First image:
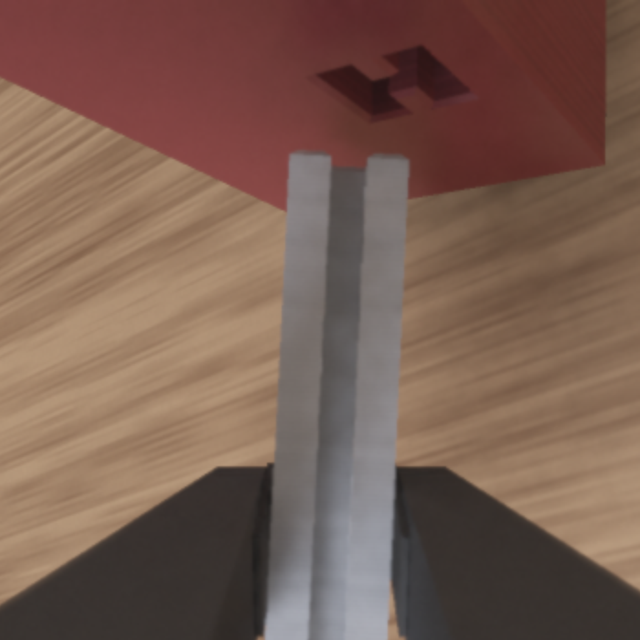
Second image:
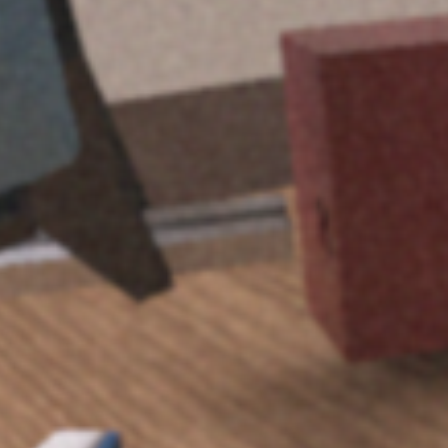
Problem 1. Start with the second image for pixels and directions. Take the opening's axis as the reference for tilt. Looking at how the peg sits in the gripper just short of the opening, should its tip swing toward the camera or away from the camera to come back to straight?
Its tip should swing 1.8° away from the camera.

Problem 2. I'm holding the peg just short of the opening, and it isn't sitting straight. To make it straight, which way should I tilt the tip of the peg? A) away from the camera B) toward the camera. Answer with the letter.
A

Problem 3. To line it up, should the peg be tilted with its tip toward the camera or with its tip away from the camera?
Tilt it 1.8° with its tip away from the camera.

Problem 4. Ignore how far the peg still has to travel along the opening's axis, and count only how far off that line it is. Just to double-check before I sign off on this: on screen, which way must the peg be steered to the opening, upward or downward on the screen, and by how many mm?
Downward, 1.2 mm

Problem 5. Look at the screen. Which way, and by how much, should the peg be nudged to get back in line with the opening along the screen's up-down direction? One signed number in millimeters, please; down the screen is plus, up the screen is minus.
+1.2 mm

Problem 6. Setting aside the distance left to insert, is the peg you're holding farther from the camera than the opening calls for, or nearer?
Farther

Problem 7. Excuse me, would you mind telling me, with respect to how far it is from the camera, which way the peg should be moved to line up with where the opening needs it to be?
Nearer the camera

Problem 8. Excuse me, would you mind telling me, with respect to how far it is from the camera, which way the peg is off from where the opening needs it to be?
Too far from the camera
